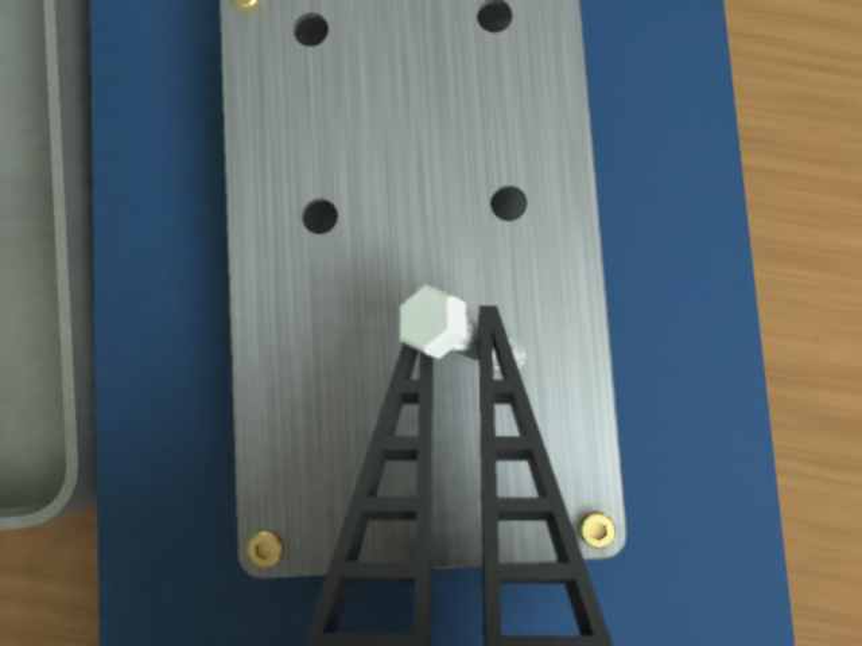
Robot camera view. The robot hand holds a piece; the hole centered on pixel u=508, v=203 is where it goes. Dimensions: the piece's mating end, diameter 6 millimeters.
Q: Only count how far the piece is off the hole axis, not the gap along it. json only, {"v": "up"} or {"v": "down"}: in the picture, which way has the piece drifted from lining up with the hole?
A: {"v": "down"}
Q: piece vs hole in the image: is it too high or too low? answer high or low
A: low
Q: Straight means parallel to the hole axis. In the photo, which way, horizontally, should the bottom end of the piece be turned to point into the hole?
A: Left
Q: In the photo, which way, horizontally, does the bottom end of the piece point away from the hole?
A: Right
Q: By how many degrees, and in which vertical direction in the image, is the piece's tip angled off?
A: 9° down
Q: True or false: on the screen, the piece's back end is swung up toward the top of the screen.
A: True
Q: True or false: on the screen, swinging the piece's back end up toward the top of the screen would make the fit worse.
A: True
